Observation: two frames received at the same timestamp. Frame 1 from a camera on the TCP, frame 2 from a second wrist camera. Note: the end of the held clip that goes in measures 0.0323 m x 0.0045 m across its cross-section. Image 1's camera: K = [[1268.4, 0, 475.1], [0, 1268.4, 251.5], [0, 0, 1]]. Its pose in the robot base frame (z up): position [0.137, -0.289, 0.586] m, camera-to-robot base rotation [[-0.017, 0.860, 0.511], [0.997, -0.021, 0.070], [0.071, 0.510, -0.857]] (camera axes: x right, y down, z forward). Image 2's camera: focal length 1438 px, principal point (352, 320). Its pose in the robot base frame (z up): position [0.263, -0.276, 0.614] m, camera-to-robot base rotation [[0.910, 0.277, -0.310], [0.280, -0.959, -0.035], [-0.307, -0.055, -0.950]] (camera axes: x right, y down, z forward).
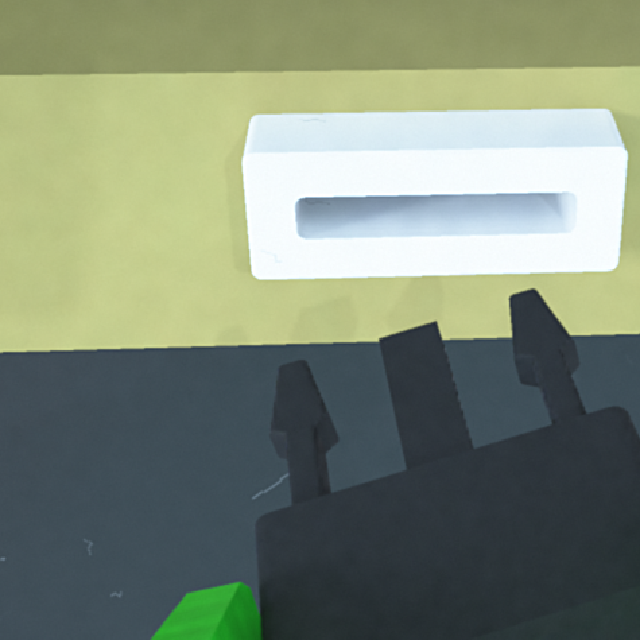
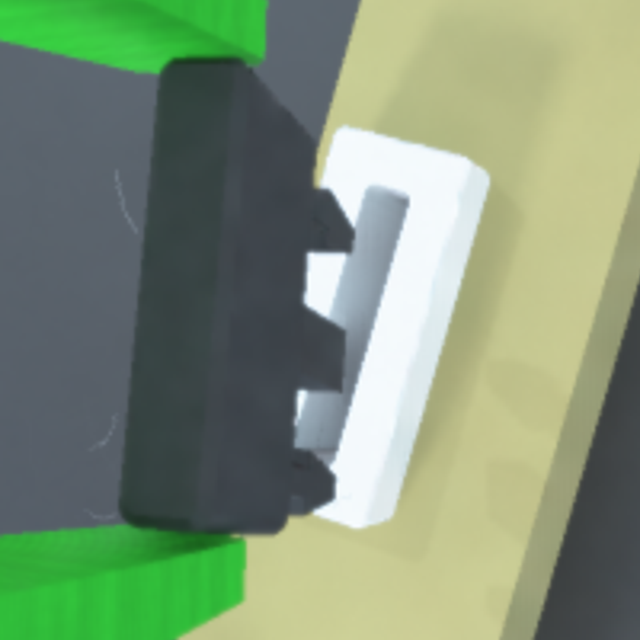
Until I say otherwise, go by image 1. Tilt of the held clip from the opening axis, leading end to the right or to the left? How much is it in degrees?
7° left
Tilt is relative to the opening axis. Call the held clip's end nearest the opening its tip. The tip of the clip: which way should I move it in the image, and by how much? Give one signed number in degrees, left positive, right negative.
-7°
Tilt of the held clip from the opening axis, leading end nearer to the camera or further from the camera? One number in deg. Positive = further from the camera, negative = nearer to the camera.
-3
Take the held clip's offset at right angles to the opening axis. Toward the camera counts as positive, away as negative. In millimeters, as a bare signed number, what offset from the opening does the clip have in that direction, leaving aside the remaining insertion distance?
-4.6
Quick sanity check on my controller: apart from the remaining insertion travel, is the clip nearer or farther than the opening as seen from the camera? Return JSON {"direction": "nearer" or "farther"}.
{"direction": "farther"}
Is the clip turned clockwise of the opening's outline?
No.
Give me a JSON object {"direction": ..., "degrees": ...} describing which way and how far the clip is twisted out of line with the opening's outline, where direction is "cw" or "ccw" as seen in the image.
{"direction": "ccw", "degrees": 14}
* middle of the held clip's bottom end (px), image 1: (412, 342)
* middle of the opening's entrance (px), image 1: (437, 215)
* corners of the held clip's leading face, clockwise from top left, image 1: (276, 366), (536, 287), (544, 318), (289, 397)
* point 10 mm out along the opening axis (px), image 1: (441, 258)
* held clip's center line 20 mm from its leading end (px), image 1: (443, 469)
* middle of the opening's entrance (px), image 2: (350, 325)
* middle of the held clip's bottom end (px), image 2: (324, 361)
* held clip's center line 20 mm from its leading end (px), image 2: (270, 332)
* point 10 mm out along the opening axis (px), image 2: (322, 320)
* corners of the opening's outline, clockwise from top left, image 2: (367, 181), (412, 193), (332, 469), (288, 454)
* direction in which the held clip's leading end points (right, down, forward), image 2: [0.23, 0.16, 0.96]
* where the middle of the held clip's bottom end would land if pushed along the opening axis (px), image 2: (378, 366)
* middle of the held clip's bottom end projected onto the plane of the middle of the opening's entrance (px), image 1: (407, 250)
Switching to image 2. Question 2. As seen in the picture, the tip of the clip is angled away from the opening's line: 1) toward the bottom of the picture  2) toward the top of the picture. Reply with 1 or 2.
1
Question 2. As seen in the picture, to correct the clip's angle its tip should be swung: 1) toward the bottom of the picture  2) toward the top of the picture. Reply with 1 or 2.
2
